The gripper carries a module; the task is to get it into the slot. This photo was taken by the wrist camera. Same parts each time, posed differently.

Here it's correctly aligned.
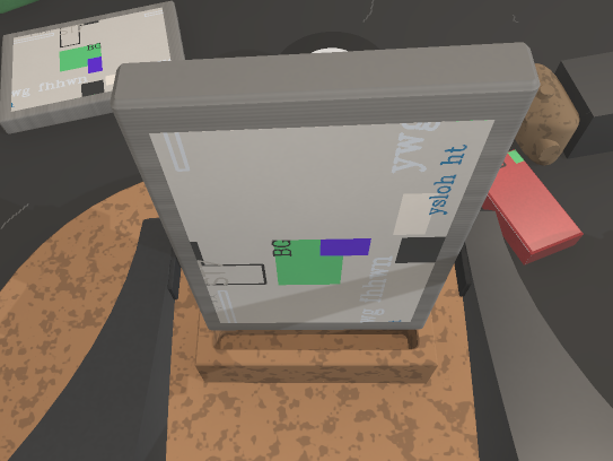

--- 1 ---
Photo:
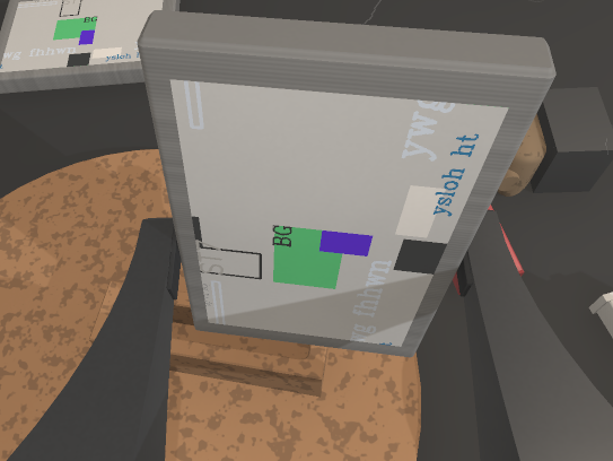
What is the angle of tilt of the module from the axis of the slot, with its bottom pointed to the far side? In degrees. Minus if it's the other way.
-6
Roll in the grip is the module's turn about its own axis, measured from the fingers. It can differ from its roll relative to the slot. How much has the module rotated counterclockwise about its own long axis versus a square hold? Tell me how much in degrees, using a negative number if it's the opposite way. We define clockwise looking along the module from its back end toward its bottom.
-6
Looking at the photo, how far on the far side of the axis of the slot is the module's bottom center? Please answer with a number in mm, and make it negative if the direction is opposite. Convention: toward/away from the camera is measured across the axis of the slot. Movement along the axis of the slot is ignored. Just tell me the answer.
-9.6

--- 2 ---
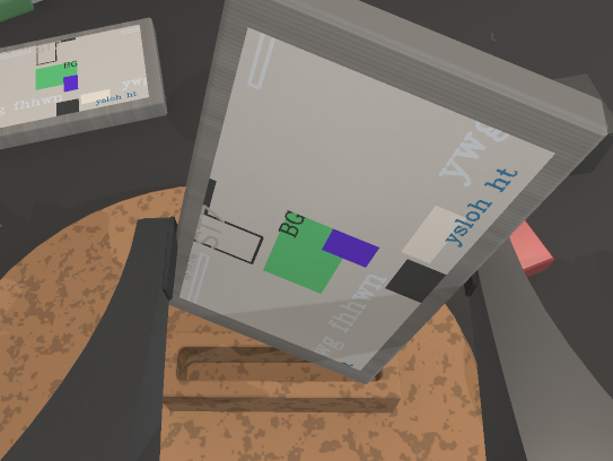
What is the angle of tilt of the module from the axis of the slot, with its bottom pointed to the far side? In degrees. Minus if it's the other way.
-6
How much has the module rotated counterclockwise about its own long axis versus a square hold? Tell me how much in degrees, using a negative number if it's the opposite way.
-15
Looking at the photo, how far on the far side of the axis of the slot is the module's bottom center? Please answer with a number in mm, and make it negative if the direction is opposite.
+2.4

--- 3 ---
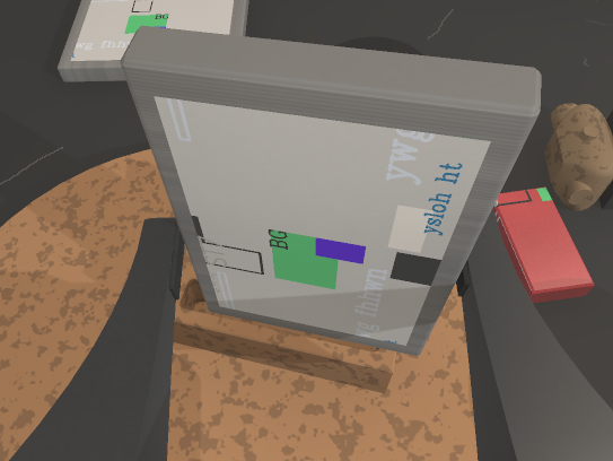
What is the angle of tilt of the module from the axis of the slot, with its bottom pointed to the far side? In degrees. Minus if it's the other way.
+1
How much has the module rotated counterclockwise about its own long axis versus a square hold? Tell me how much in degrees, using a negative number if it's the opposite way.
-13
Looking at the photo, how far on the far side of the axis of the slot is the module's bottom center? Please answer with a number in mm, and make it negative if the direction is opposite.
-5.0

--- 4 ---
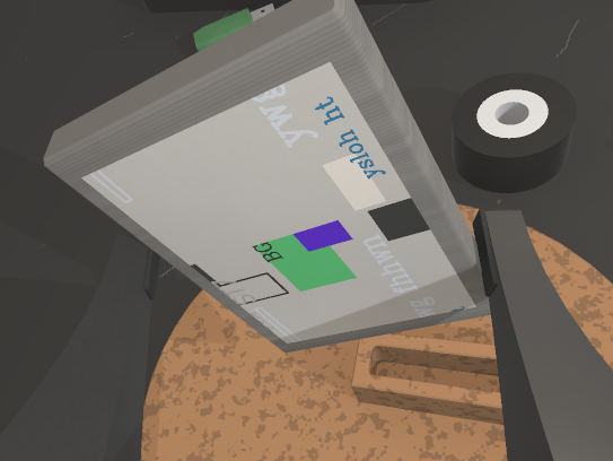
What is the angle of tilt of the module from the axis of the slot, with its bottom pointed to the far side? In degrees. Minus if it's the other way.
-4
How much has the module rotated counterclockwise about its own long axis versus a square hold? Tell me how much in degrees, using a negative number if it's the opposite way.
-3
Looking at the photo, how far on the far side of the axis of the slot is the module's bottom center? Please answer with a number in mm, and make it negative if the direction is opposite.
0.0

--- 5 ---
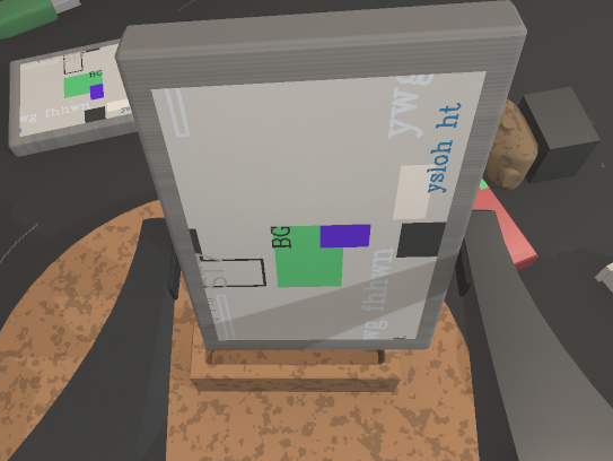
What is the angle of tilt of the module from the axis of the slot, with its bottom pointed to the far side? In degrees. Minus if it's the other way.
-12
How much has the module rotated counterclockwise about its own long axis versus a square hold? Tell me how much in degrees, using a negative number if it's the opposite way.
0
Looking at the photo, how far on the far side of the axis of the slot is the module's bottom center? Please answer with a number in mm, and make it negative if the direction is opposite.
-7.5

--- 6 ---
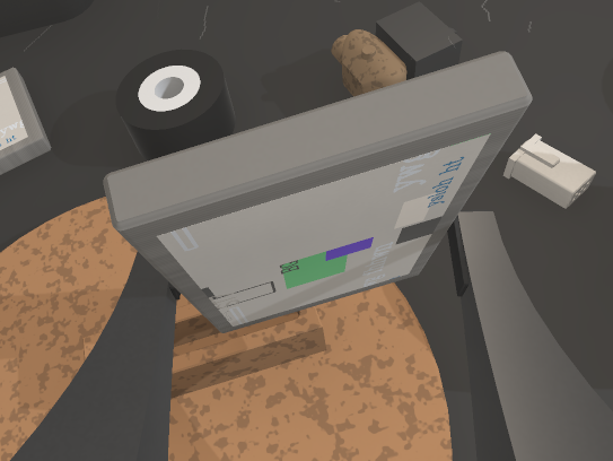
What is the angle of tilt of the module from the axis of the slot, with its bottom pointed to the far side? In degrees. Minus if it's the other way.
+14
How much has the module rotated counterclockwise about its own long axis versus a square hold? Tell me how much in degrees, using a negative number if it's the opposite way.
+16
